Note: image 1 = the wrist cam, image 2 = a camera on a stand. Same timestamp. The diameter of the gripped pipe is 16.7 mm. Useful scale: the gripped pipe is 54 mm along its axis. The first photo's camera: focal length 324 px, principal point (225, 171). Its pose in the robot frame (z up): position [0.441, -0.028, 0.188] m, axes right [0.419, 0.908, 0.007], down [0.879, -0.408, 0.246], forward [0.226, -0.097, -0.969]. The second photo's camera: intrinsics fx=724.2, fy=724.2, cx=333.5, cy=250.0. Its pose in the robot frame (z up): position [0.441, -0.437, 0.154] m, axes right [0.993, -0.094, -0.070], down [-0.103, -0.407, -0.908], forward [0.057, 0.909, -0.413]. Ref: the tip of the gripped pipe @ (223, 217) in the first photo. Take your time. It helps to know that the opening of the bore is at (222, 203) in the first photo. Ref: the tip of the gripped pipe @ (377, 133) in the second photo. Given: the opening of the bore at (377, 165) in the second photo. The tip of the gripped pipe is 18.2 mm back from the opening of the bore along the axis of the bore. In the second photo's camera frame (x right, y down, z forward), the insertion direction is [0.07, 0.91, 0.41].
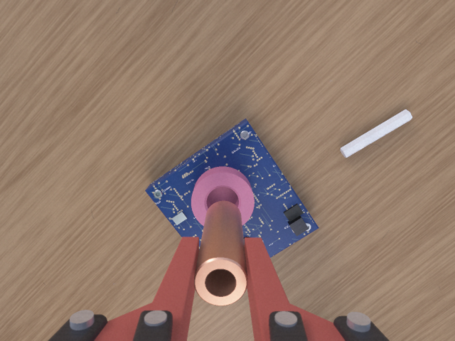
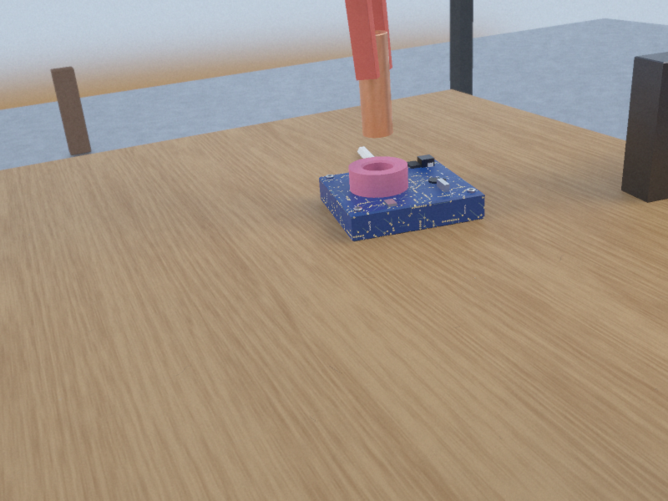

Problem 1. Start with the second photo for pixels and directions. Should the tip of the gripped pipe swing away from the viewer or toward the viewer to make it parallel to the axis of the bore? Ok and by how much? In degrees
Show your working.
If it were straight, the gripped pipe would be seen about 75° from end-on
It's seen about 74° from end-on
Its back end leans 75 - 74 = 1° toward the viewer, so its tip points away from the viewer
Answer: Toward, 1 degree
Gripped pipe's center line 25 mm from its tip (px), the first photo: (222, 241)
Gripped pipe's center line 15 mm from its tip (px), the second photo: (376, 106)
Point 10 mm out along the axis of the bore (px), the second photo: (377, 148)
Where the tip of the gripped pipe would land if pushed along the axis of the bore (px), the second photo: (379, 165)
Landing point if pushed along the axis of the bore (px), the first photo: (223, 204)
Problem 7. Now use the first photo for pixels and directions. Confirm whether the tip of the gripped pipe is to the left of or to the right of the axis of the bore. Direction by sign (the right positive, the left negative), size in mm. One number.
0.4
